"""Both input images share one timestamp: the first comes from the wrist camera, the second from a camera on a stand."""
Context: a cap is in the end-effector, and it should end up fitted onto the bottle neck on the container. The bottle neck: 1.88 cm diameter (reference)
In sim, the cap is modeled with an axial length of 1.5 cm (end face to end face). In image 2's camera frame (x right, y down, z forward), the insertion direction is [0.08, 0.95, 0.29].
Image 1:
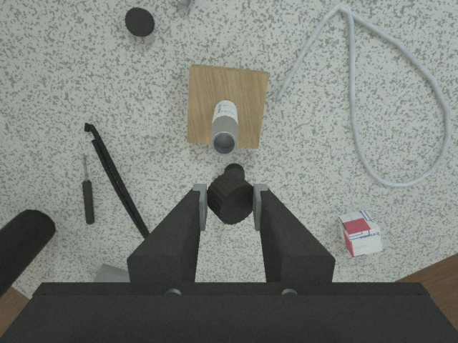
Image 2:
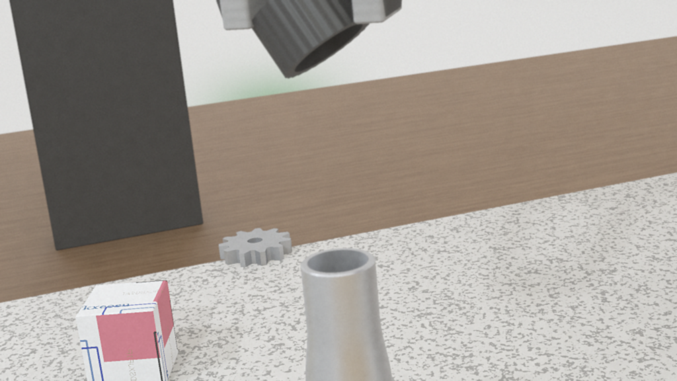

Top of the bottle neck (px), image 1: (224, 144)
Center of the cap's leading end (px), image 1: (224, 191)
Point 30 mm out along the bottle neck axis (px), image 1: (223, 160)
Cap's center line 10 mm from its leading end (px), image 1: (234, 200)
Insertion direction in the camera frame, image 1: [0.00, -0.43, 0.90]
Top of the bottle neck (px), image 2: (337, 260)
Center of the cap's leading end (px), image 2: (328, 48)
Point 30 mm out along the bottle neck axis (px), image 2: (327, 144)
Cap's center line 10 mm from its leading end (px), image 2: (305, 14)
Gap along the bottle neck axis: 51.6 mm
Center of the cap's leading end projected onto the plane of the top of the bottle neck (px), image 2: (346, 245)
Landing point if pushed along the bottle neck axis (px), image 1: (225, 157)
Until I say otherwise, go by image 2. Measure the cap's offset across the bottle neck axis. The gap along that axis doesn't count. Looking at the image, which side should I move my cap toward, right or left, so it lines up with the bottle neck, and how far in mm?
Left, 2.5 mm
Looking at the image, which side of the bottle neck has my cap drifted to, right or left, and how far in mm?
Right, 2.5 mm
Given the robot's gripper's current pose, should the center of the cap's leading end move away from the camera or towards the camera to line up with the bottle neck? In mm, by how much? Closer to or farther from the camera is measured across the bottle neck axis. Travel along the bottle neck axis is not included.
10.1 mm towards
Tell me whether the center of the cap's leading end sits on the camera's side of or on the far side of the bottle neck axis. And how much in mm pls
10.1 mm to the far side
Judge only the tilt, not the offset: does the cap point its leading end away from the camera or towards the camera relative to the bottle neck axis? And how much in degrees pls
20 deg towards
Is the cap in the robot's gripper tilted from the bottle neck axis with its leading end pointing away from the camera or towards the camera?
Towards
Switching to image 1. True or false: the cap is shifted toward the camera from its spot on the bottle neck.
False
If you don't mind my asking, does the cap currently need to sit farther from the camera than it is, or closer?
closer
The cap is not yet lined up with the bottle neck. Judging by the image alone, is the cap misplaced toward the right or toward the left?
Toward the right
